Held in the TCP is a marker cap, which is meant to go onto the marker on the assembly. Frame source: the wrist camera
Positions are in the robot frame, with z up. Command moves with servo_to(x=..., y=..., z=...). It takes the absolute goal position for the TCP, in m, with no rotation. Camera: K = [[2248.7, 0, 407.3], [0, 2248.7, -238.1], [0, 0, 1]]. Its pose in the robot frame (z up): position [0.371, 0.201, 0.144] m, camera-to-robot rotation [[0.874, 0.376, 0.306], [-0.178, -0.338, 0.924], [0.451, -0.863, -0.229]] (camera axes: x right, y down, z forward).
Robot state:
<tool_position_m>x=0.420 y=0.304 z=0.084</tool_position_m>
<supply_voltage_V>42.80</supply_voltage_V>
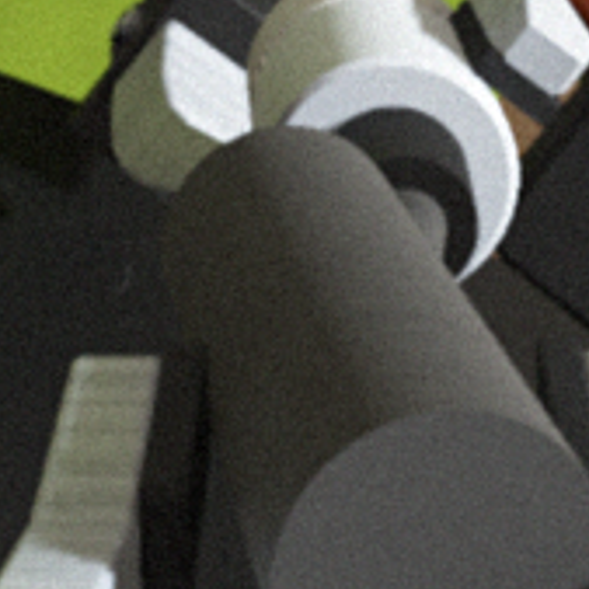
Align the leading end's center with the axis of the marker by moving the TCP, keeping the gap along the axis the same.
servo_to(x=0.429, y=0.303, z=0.086)
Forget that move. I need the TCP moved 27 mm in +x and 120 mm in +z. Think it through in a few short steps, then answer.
Now at x=0.420 y=0.304 z=0.084
Move by x=0.027 y=0.000 z=0.120
x: 0.420 + 0.027 = 0.447
y: 0.304 + 0.000 = 0.304
z: 0.084 + 0.120 = 0.204
So: servo_to(x=0.447, y=0.304, z=0.204)
